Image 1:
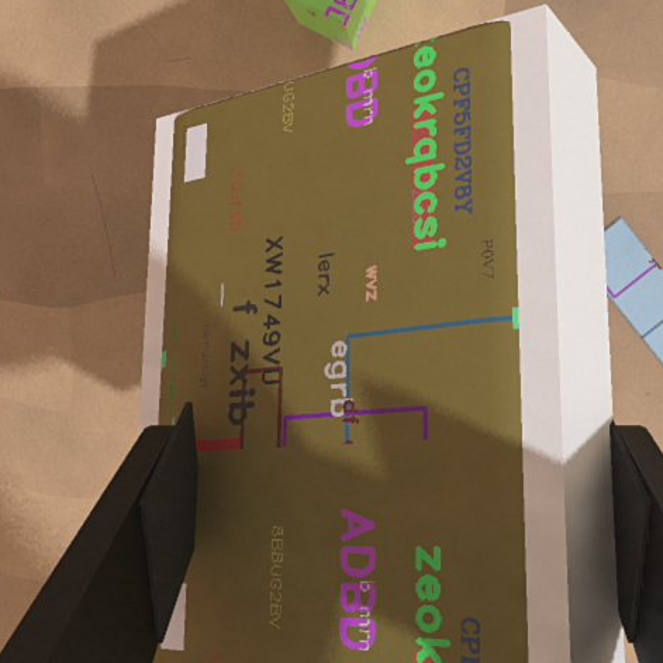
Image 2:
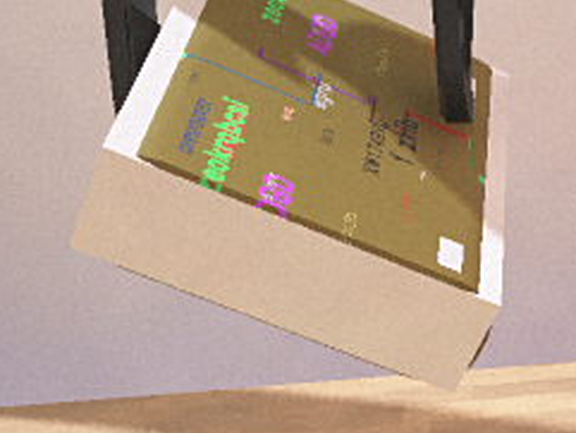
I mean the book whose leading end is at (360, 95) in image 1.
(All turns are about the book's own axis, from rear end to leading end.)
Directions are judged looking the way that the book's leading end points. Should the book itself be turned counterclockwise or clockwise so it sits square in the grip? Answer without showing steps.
clockwise
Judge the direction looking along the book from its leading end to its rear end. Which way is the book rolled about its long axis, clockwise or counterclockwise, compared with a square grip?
clockwise
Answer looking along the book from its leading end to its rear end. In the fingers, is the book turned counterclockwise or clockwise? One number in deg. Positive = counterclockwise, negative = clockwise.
-30
